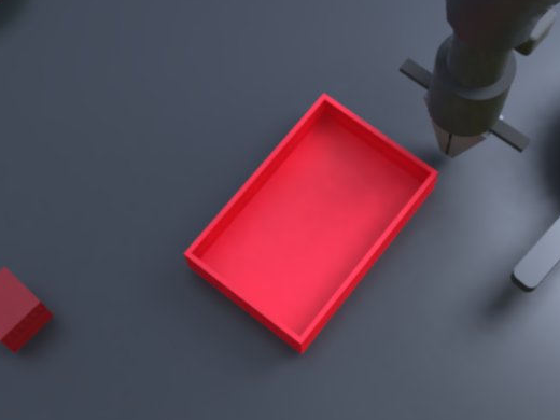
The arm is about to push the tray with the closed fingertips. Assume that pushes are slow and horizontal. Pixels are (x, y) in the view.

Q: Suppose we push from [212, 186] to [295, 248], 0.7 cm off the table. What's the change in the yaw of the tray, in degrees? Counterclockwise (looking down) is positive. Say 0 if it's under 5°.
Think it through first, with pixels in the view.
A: In the view, it goes mostly right.
The center of mass is at [313, 222].
The push's line passes below the center of mass.
Pushing right, below the center of mass, turns it counterclockwise.
Answer: 21
